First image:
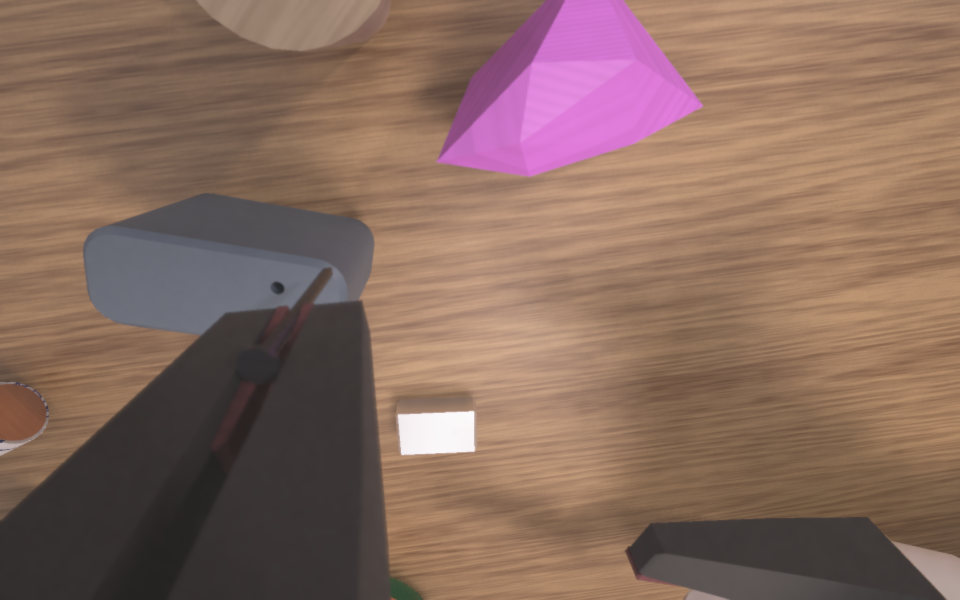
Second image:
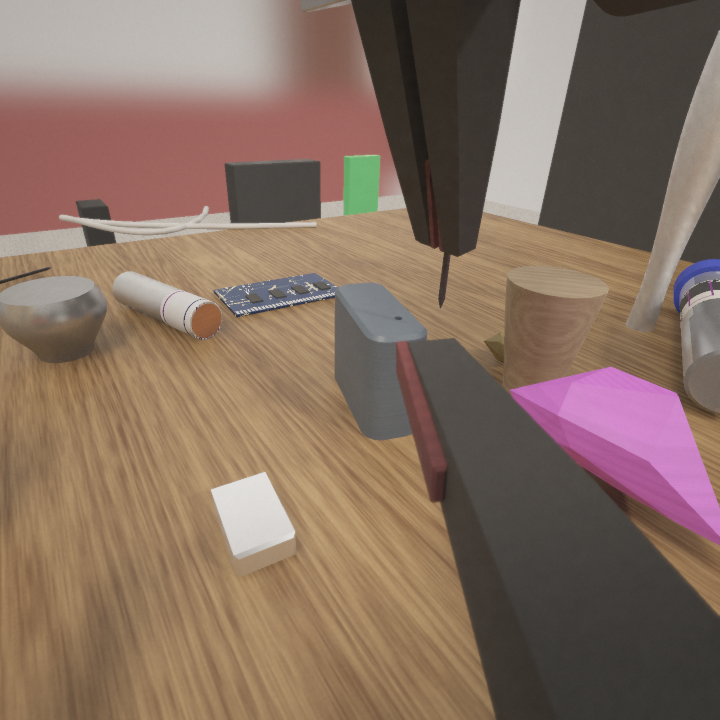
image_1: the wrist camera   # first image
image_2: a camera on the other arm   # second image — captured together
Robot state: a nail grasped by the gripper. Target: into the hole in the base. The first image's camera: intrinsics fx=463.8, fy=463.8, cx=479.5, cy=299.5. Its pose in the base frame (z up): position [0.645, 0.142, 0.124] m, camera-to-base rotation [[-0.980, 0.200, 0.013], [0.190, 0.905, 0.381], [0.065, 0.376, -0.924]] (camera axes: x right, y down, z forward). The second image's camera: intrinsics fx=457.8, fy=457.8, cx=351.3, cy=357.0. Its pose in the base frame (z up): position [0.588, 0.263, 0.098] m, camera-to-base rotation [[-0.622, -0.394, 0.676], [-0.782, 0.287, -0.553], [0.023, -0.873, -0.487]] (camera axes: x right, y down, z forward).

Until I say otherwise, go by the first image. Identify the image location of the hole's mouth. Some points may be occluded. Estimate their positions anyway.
(277,288)
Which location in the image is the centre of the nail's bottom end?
(330,267)
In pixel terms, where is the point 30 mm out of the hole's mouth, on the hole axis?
(201,367)
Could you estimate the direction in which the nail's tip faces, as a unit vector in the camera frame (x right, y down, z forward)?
[-0.06, -0.38, 0.92]
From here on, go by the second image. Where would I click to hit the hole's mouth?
(398,318)
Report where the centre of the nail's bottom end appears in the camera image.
(440,308)
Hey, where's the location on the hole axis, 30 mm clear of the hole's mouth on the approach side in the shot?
(406,223)
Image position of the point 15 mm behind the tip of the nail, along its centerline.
(446,259)
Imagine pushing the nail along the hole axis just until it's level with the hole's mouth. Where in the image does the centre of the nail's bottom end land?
(437,330)
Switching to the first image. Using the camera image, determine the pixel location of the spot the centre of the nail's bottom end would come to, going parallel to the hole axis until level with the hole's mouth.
(339,256)
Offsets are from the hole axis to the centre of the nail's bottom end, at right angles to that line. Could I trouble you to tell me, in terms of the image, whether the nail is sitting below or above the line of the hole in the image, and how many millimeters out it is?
Above, 6.2 mm
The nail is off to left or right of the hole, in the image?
Right
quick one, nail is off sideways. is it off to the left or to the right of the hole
to the right
